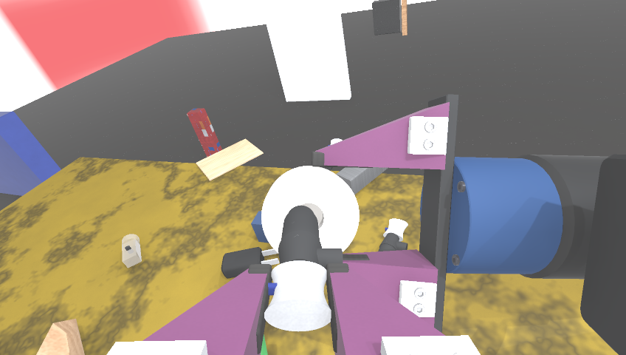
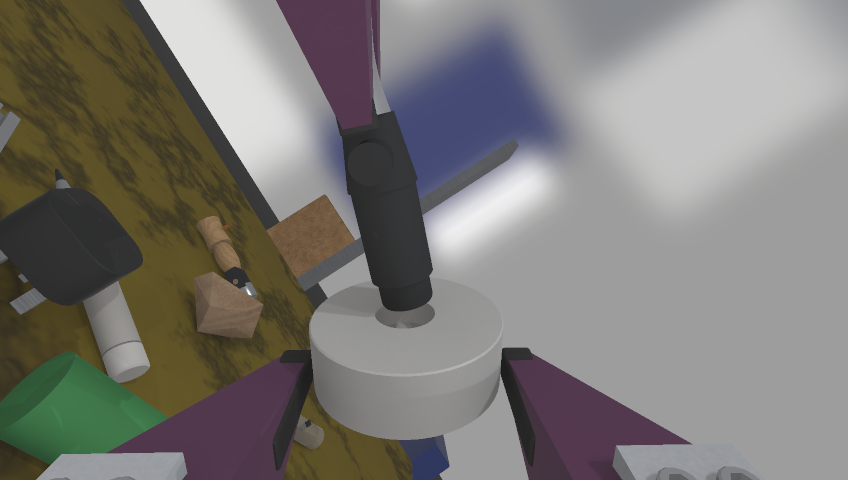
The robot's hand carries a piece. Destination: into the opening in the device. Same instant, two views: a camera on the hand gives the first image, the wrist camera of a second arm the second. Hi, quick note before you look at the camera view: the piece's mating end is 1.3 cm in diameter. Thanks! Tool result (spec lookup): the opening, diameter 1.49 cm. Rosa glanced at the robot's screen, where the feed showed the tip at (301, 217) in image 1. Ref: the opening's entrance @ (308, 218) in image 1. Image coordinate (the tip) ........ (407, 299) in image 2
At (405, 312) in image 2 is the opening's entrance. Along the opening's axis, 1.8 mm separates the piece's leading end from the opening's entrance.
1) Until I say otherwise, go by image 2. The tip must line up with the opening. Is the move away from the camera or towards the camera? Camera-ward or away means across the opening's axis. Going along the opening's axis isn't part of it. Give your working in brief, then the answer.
Image 2: tip at (407, 299), opening at (405, 312)
Image 1: tip at (301, 217), opening at (308, 218)
Let g be the gap along the axis, d the offset away from image 2's camera, and s the offset to the right in image 2
s ≈ 0.8 mm
In image 2 it looks 3.3 mm out along the axis: 0.87 g + 0.49 d = 3.3
In image 1 it looks -3.3 mm across the axis (right is positive): -0.98 d + 0.18 s = -3.3
Solving: g = 1.8 mm, d = 3.5 mm
Answer: Towards
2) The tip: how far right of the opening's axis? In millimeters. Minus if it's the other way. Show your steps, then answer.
Tip at (407, 299), opening at (405, 312)
Gap along the axis ≈ 1.8 mm
Pushed straight in, it lands at (408, 305)
Its miss has a component of 3.1 px right
Scale that way ≈ 3.99 px/mm
Offset = 3.1 / 3.99 = 0.8 mm
Answer: 0.8
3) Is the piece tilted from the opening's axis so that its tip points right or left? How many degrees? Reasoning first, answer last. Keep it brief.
Tip at (407, 299)
30 mm back along its center line: (382, 184)
If it were straight, that would be at (406, 182)
The difference has a component of 24.1 px left
At about 4.34 px/mm, that's 24.1 / 4.34 = 5.6 mm
Its back end leans asin(5.6 / 30) = 11° that way, so its tip points right
Answer: Right, 11°
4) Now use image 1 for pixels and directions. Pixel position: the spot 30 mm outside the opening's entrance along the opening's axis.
(311, 237)
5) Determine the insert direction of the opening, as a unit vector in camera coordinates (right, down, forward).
[-0.06, -0.11, 0.99]
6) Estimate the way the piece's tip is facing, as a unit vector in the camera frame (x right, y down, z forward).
[-0.03, -0.29, 0.96]
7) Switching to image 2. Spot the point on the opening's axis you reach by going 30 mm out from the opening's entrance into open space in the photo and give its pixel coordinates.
(403, 193)
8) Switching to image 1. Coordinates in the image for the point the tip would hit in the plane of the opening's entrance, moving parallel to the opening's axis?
(300, 216)
